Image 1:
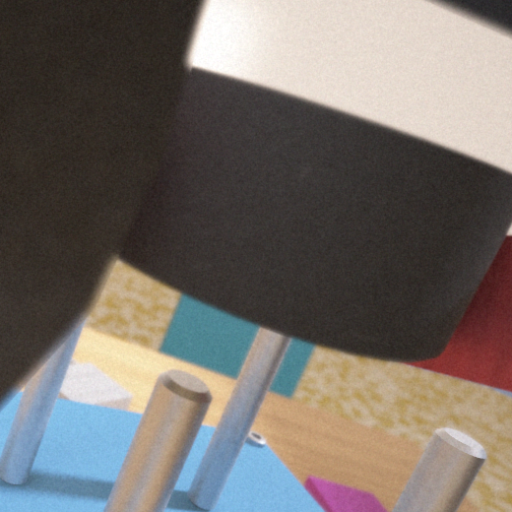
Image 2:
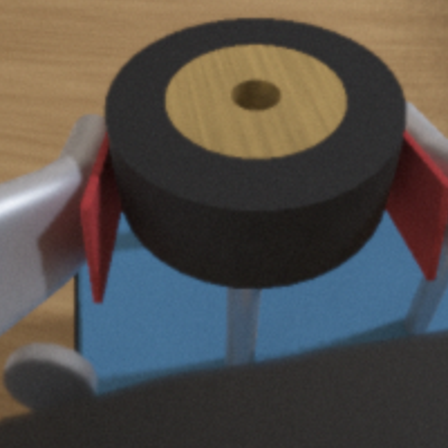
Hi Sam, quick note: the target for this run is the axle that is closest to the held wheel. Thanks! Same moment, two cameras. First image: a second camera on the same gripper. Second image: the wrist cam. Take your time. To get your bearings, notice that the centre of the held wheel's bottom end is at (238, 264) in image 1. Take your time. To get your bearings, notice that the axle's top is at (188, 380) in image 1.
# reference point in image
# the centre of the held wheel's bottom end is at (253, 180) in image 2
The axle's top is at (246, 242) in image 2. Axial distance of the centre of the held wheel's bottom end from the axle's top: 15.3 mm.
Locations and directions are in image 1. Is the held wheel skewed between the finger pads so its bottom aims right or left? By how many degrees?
Right, 1°
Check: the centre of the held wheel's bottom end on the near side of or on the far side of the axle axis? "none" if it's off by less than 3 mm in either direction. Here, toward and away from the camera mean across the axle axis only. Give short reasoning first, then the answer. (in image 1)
Image 1: bottom at (238, 264), axle at (188, 380)
Image 2: bottom at (253, 180), axle at (246, 242)
Let g be the gap along the axis, d the offset away from image 1's camera, and s the offset to the right in image 1
s ≈ 0.2 mm
In image 1 it looks 14.8 mm out along the axis: 0.94 g + 0.35 d = 14.8
In image 2 it looks 10.6 mm out along the axis: 0.63 g + 0.73 d - 0.25 s = 10.6
Solving: g = 15.2 mm, d = 1.5 mm
Final answer: none
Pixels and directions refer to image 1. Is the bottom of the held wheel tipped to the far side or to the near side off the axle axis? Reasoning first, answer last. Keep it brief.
If it were straight, the held wheel would be seen about 81° from end-on
It's seen about 79° from end-on
Its top leans 81 - 79 = 2° to the near side, so its bottom points to the far side
Final answer: Far side
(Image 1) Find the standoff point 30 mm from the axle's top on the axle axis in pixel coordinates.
(287, 144)
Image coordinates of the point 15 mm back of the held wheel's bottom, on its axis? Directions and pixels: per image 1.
(289, 143)
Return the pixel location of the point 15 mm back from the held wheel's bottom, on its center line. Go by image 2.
(255, 112)
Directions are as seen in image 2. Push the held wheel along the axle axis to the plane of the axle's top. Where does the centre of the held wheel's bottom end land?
(250, 237)
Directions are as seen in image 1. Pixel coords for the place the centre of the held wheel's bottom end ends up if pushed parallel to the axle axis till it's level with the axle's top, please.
(191, 377)
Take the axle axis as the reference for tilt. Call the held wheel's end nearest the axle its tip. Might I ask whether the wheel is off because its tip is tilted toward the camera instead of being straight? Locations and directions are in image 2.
No
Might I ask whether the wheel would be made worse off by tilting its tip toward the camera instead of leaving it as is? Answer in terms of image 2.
No
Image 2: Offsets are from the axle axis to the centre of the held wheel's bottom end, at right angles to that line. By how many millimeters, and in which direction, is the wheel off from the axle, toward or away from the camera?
1.2 mm away from the camera
